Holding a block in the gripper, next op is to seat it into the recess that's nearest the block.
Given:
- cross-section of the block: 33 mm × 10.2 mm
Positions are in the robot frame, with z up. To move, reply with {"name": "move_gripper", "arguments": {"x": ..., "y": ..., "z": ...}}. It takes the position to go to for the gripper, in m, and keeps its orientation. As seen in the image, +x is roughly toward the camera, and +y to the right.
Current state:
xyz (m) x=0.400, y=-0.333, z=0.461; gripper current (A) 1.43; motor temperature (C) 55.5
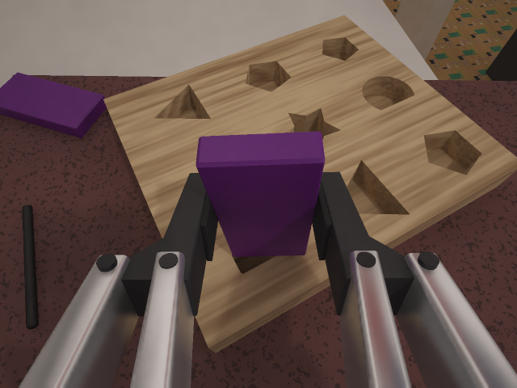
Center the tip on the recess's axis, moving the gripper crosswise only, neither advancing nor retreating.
{"name": "move_gripper", "arguments": {"x": 0.400, "y": -0.333, "z": 0.461}}
